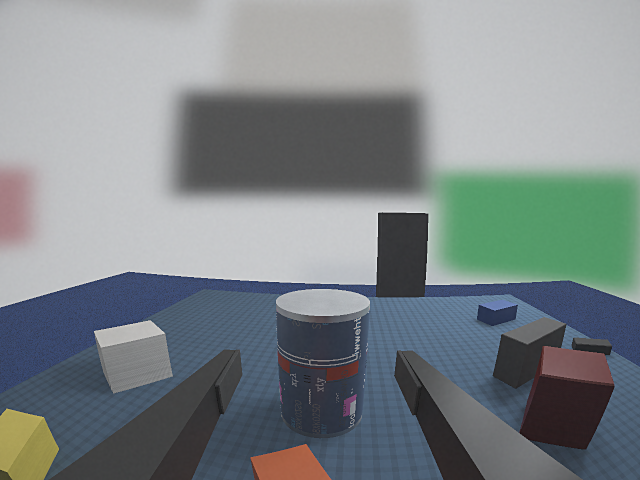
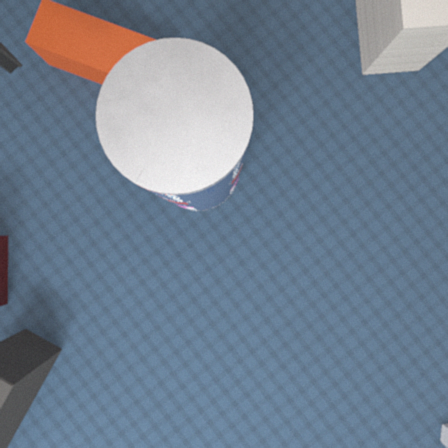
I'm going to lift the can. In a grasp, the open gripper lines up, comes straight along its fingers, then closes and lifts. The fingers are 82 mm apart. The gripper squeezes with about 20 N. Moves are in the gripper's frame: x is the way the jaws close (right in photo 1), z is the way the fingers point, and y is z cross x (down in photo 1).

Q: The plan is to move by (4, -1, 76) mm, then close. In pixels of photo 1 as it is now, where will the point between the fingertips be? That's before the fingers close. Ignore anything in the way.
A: (323, 316)

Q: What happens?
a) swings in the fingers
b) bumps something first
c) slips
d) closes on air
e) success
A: e
